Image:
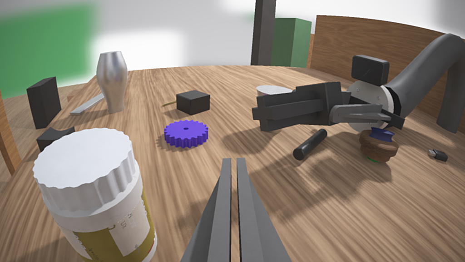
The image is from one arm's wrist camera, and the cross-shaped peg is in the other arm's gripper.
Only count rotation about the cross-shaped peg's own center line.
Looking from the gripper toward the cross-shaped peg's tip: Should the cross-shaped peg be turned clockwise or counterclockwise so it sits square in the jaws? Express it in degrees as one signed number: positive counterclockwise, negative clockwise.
21

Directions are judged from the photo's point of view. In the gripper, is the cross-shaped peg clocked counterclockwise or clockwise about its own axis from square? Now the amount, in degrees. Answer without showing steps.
21 degrees counterclockwise

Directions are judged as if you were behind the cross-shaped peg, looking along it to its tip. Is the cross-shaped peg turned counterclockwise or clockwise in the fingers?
Clockwise
